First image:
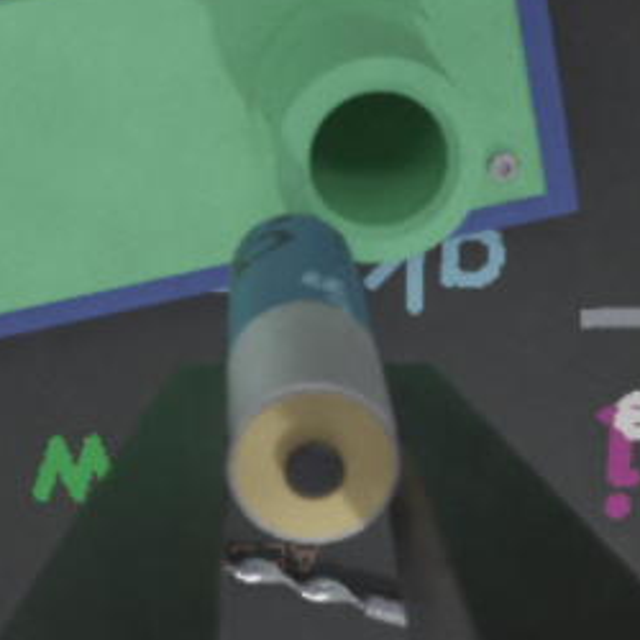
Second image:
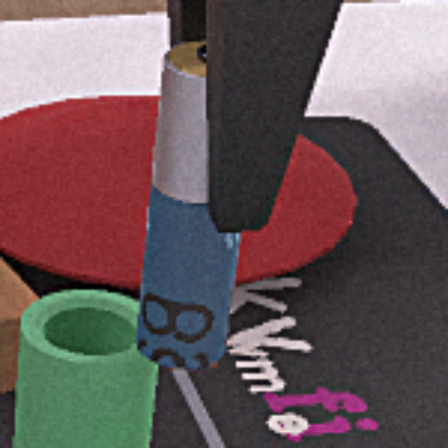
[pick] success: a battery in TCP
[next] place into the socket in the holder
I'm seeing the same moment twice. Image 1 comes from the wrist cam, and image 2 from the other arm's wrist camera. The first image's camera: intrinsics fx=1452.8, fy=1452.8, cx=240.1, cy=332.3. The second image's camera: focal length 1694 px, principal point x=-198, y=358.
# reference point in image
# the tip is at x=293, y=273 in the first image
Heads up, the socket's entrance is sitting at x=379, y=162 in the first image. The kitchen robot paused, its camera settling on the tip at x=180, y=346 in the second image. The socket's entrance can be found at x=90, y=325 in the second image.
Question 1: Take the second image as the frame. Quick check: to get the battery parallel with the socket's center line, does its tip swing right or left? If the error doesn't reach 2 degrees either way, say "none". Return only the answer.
none
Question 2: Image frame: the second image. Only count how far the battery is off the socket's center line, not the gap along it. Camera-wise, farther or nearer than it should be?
Nearer
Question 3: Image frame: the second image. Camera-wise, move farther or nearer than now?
Farther
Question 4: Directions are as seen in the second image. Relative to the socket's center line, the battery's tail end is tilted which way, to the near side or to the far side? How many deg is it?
0 degrees
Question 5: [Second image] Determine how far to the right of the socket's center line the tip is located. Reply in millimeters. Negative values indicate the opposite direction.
15
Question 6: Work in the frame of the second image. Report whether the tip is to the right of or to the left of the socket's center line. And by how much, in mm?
15 mm right
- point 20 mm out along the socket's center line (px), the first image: x=397, y=212
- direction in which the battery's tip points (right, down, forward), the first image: [0.00, -0.35, 0.94]
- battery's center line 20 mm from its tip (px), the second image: x=192, y=238
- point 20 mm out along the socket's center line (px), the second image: x=99, y=219
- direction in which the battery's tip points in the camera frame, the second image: [0.02, 0.84, 0.55]
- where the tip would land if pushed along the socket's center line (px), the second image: x=179, y=351
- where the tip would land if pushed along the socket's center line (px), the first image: x=292, y=270
